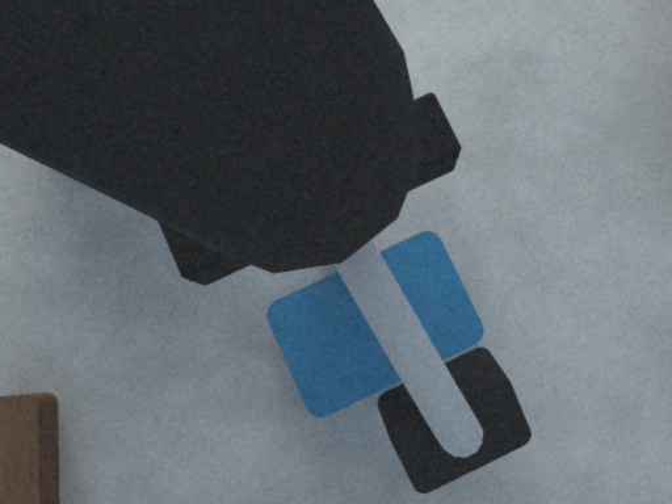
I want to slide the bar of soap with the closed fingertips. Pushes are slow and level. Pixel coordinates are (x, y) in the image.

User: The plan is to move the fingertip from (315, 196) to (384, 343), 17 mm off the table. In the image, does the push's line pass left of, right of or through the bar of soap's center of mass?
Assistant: Through it

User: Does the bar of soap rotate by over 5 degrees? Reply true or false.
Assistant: false
